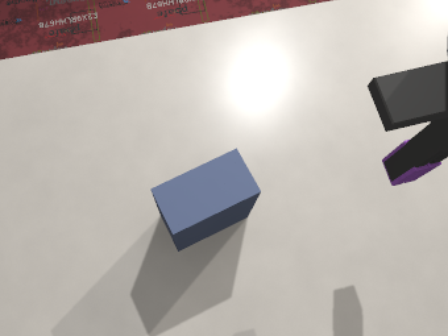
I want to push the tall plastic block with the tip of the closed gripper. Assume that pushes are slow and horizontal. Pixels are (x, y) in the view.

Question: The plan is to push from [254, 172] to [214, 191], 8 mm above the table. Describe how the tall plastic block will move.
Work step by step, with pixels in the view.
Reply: In the view, it goes mostly left.
The center of mass is at [204, 204]. Projected to the push's height, it's at [204, 214].
The push's line passes above the center of mass.
Pushing left, above the center of mass, turns it counterclockwise.
Answer: It slides, and turns counterclockwise by about 10° (seen from above).
